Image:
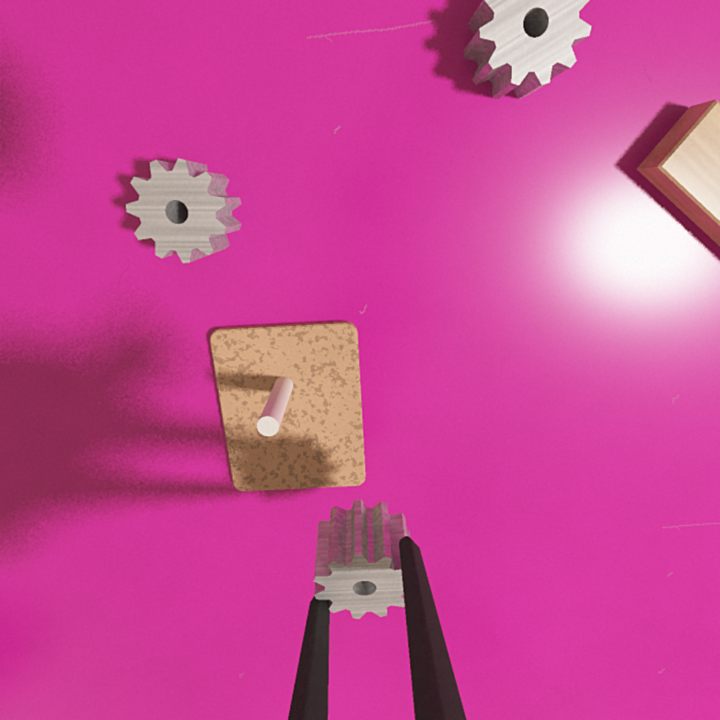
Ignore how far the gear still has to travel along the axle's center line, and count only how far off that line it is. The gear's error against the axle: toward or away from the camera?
Away

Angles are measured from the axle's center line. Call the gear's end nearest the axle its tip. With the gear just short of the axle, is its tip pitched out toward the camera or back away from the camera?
Out toward the camera

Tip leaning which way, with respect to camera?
Toward the camera.

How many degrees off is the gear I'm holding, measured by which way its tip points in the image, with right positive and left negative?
-2.0°

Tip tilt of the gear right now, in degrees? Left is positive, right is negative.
+2.0°

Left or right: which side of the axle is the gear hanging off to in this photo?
right

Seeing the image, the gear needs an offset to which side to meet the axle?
The left
